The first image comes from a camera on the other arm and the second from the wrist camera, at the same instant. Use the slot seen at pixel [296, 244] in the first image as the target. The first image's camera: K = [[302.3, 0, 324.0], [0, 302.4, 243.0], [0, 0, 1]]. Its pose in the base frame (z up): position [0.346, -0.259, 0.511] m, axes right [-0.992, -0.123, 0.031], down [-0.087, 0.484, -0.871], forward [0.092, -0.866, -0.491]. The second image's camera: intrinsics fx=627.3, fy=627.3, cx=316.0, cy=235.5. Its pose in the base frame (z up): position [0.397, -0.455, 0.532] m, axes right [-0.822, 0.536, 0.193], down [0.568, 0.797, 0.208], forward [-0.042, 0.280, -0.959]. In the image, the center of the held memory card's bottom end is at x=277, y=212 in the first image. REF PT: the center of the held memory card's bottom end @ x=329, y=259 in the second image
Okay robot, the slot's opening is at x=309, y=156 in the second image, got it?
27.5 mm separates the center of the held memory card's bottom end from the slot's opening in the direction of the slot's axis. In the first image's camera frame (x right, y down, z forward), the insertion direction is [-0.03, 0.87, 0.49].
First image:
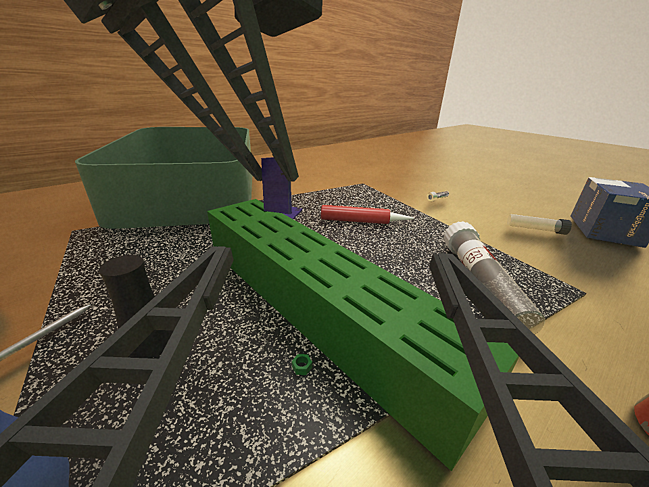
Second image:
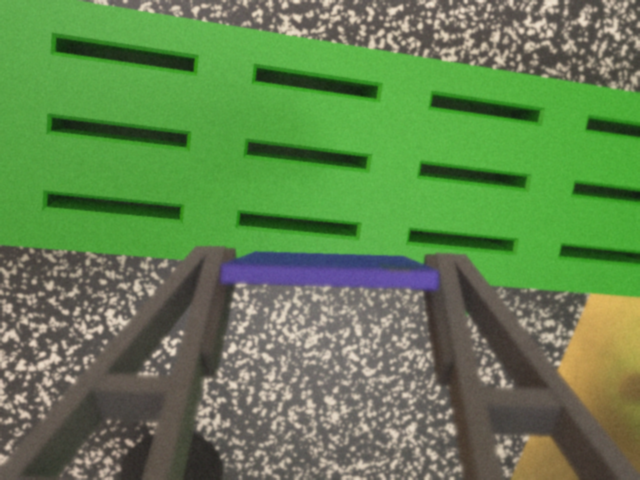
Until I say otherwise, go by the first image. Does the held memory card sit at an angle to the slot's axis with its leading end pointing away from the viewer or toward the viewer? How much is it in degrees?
toward, 17 degrees
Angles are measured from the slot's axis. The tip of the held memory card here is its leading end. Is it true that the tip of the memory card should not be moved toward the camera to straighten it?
Yes
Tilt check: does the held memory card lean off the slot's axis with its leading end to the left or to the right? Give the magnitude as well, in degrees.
0 degrees
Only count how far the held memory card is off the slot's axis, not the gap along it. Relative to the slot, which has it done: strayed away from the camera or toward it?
toward
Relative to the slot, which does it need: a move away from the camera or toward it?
away
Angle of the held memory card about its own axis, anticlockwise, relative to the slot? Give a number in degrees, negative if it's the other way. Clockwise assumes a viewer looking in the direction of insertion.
5
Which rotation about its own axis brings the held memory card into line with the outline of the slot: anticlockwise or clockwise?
clockwise
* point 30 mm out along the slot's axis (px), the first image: x=296, y=202
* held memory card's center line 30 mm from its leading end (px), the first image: x=275, y=160
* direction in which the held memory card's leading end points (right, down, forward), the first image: [0.01, 0.97, 0.23]
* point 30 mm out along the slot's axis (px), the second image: x=344, y=172
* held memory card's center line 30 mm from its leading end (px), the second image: x=329, y=275
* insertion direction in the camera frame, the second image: [-0.19, -0.21, 0.96]
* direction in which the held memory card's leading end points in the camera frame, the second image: [0.02, -0.02, 1.00]
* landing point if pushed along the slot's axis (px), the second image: x=300, y=226
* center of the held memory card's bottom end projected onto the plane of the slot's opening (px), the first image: x=279, y=251
